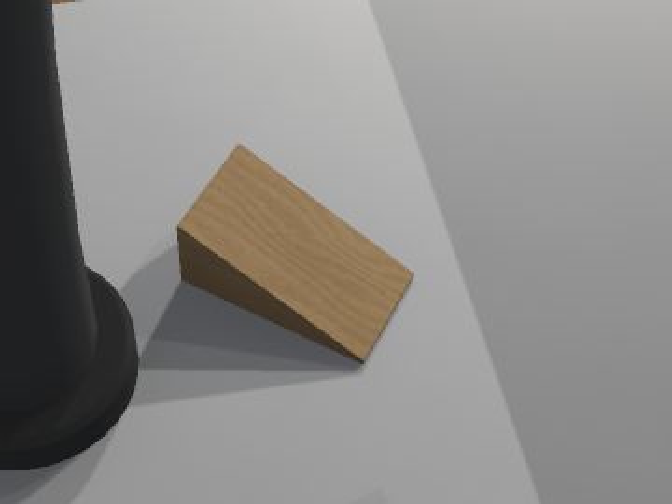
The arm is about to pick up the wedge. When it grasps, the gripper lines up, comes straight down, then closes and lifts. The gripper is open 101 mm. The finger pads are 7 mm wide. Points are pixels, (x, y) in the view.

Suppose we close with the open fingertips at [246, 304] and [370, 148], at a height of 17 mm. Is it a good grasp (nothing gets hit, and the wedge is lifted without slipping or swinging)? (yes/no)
yes
